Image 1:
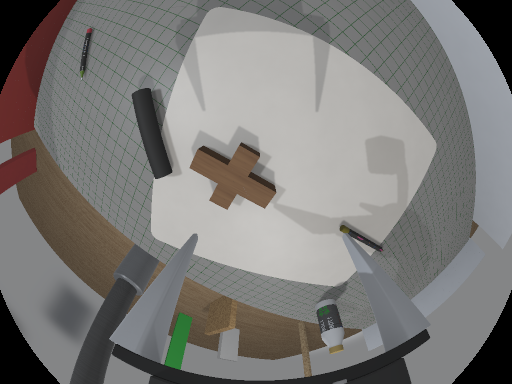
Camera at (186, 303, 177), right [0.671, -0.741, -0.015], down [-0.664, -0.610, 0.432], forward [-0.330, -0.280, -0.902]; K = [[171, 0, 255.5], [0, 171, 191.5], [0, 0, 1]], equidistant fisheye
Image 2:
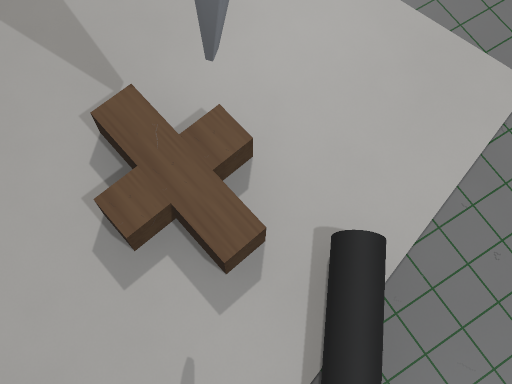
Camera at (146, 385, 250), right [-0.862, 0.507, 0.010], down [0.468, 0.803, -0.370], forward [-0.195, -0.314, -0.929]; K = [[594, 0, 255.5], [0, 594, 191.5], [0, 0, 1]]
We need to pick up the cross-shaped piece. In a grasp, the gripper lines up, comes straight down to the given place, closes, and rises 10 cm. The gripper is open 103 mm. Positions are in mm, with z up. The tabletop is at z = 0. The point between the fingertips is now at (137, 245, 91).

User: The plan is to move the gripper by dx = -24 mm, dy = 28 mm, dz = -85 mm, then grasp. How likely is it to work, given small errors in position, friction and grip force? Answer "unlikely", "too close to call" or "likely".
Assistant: likely

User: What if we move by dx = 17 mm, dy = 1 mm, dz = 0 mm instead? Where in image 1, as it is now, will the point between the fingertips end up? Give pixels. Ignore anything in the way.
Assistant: (290, 221)

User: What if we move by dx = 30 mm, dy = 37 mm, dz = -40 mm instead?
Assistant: (262, 153)
